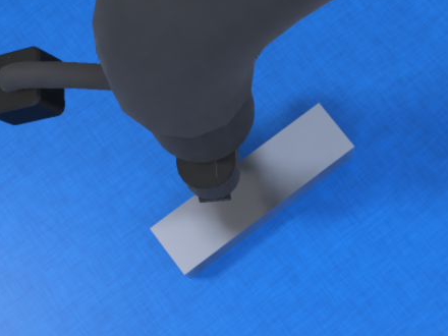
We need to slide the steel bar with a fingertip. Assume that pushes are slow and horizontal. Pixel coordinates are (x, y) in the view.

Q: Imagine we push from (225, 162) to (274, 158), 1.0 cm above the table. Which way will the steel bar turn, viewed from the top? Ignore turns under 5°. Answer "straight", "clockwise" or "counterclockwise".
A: clockwise
